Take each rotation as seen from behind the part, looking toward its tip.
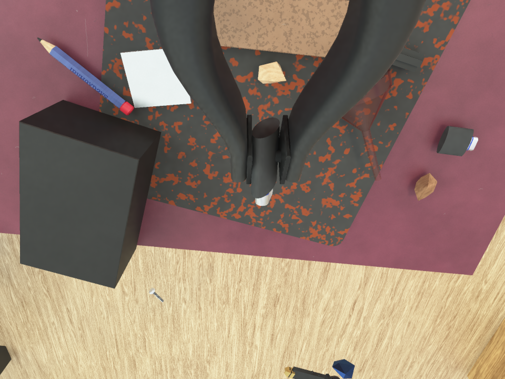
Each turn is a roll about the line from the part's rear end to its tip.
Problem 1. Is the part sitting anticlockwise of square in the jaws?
No
